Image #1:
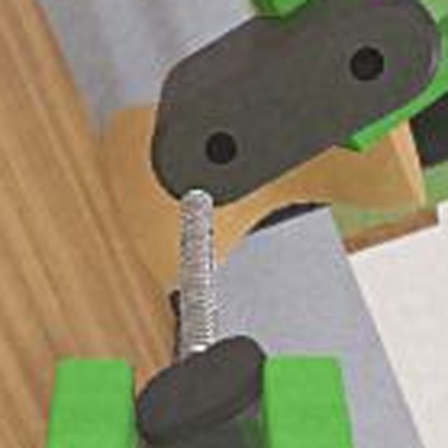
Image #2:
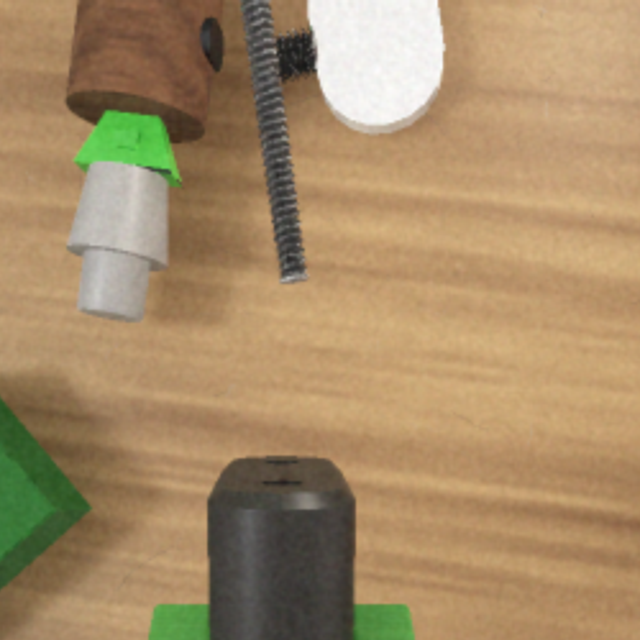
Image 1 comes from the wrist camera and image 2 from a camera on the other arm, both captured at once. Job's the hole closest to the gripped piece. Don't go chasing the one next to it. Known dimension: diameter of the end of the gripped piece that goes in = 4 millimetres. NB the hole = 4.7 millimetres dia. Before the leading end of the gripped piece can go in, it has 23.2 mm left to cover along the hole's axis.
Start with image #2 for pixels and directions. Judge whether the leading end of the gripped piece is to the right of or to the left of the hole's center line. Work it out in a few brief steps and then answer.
Tip at [294, 281], hole at [282, 462]
Gap along the axis ≈ 23.2 mm
Pushed straight in, it lands at [293, 460]
Its miss has a component of 11.5 px right
Scale that way ≈ 7.41 px/mm
Offset = 11.5 / 7.41 = 1.6 mm
So: Right

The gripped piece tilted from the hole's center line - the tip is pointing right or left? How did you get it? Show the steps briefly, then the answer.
Tip at [294, 281]
30 mm back along its center line: [259, 33]
If it were straight, that would be at [295, 26]
The difference has a component of 35.4 px left
At about 8.06 px/mm, that's 35.4 / 8.06 = 4.4 mm
Its tail end leans asin(4.4 / 30) = 8° that way, so its tip points right
So: Right

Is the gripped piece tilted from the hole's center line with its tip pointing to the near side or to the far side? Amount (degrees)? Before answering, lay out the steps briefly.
If it were straight, the gripped piece would be seen about 94° from end-on
It's seen about 97° from end-on
Its tail end leans 97 - 94 = 3° to the far side, so its tip points to the near side
So: Near side, 3°

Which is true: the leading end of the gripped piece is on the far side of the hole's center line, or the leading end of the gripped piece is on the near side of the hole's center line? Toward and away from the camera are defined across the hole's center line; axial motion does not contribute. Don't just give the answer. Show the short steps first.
Image #2: tip at [294, 281], hole at [282, 462]
Image #1: tip at [196, 203], hole at [220, 149]
Let g be the gap along the axis, d the offset away from image #2's camera, and s the offset to the right in image #2
s ≈ 1.5 mm
In image #2 it looks 23.3 mm out along the axis: 1.0 g + 0.1 d = 23.3
In image #1 it looks -2.9 mm across the axis (right is positive): -0.85 d - 0.52 s = -2.9
Solving: g = 23.1 mm, d = 2.5 mm
So: Far side

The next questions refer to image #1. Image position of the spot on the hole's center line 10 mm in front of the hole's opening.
[220, 171]

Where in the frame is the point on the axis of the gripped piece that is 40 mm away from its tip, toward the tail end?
[200, 394]

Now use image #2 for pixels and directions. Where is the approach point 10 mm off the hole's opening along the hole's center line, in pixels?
[282, 385]

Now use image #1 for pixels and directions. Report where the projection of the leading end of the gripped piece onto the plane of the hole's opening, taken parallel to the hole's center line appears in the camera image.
[200, 148]

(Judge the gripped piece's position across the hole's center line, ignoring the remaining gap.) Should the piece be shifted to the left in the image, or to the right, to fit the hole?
It should be shifted to the right.

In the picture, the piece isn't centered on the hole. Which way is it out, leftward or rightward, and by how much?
Leftward, 2.9 mm
